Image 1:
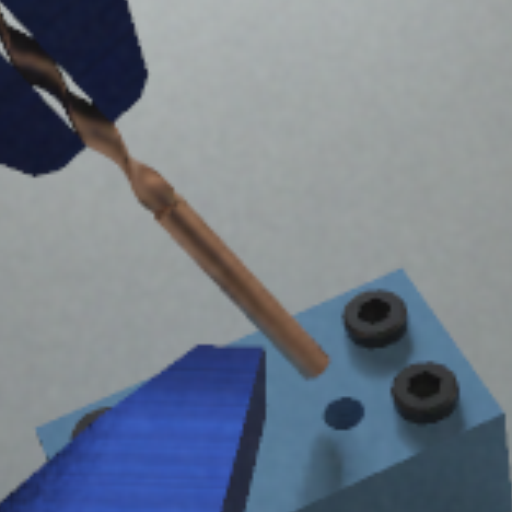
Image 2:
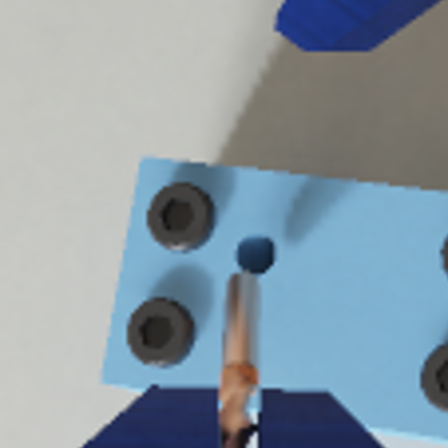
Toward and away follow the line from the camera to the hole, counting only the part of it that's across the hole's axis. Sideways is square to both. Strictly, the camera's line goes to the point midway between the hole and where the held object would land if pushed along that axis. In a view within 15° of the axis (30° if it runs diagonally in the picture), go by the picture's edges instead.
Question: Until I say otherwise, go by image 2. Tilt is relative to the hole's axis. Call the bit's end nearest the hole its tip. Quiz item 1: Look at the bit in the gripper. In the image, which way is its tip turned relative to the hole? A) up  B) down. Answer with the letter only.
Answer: A
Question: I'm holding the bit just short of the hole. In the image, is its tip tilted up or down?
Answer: Up
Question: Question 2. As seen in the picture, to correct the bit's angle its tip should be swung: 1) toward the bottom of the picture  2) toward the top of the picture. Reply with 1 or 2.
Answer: 1
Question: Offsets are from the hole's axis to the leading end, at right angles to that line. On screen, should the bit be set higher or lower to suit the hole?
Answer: higher
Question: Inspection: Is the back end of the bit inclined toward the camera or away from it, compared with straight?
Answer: The back end is inclined 29° toward the camera.
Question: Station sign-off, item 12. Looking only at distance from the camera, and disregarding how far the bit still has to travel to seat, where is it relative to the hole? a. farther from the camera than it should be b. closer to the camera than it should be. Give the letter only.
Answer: b
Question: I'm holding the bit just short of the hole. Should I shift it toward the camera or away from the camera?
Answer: I should shift it away from the camera.
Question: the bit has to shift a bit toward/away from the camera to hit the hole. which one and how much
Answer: away, 1.5 mm
